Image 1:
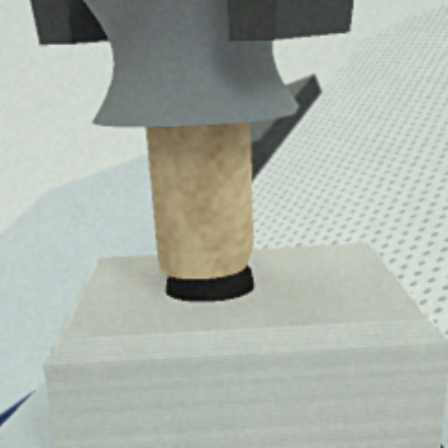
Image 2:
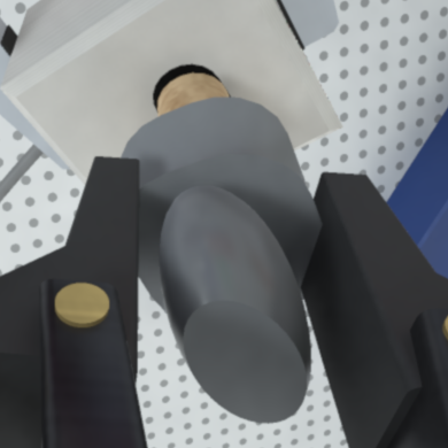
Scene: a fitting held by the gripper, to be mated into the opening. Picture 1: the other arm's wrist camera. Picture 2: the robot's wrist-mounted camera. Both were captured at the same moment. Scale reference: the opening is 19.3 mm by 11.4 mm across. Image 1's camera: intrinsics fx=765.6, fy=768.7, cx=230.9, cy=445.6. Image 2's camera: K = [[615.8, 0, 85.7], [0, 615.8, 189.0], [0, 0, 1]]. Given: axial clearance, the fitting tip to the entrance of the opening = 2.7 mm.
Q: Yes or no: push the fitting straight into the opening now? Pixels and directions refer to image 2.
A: No. Twist the fitting 9 degrees counterclockwise, as seen from its back end. Then slide it straight in.
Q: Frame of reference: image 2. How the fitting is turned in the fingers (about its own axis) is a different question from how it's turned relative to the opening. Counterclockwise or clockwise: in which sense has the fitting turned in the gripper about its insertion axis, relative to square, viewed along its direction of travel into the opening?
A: Counterclockwise
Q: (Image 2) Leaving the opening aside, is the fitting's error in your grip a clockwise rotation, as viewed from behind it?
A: No
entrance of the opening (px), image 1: (209, 279)
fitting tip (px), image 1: (208, 258)
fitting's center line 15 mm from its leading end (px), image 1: (200, 134)
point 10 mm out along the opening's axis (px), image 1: (205, 200)
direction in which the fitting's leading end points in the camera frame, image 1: [0.05, 0.88, 0.47]
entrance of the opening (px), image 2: (200, 113)
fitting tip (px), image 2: (201, 122)
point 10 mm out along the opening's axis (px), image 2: (206, 147)
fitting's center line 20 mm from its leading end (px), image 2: (215, 198)
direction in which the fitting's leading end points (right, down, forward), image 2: [0.05, -0.60, 0.79]
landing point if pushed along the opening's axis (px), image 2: (200, 113)
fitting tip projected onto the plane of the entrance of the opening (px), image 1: (209, 279)
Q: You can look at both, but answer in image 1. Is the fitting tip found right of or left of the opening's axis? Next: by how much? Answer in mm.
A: 0.0 mm
